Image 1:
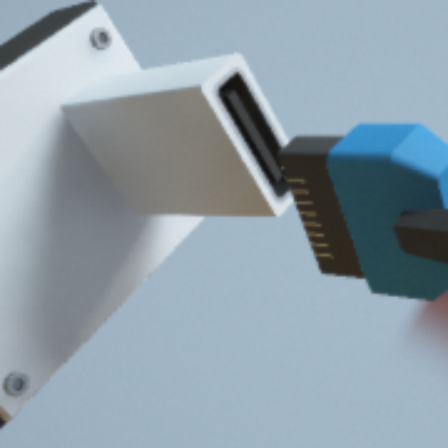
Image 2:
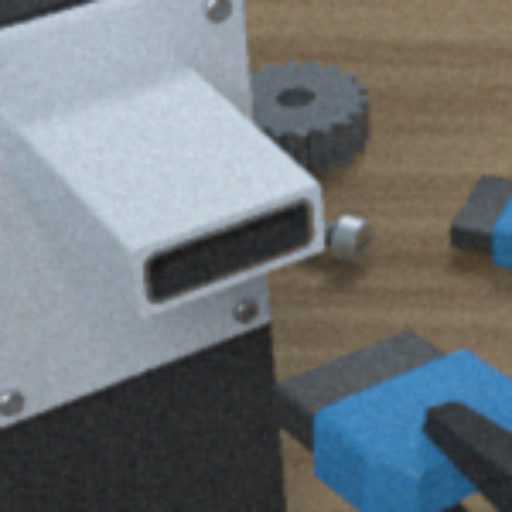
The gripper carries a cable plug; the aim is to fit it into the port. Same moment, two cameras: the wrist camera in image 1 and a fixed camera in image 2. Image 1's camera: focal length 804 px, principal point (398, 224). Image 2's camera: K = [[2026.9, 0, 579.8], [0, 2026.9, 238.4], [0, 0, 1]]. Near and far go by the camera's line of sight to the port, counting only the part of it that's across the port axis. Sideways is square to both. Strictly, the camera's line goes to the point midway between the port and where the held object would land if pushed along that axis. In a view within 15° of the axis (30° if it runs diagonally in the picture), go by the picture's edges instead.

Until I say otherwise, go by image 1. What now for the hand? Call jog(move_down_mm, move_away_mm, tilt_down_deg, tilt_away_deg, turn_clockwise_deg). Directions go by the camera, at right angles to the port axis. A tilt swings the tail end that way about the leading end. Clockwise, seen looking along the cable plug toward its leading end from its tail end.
jog(-12.8, 7.1, -4, -6, -6)

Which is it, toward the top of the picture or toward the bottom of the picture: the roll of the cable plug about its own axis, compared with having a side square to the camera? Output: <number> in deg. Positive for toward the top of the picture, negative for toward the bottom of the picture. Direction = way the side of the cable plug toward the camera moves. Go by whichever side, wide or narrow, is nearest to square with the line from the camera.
-36

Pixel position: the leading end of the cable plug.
(309, 206)

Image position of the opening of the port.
(259, 137)

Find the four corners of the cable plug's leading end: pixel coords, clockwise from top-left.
(275, 153), (297, 133), (340, 254), (321, 276)

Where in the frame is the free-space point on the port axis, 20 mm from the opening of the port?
(338, 131)

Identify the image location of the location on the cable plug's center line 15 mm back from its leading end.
(384, 212)

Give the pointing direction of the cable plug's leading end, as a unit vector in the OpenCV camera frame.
[-0.85, -0.07, 0.52]

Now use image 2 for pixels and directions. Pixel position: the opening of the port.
(231, 250)

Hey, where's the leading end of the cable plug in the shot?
(342, 374)

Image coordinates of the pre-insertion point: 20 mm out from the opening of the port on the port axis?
(301, 321)

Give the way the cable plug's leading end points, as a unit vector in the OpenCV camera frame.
[-0.67, -0.40, 0.62]

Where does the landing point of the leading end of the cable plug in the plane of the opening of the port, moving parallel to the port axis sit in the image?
(276, 308)

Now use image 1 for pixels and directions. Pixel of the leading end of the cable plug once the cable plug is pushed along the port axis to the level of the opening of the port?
(234, 207)
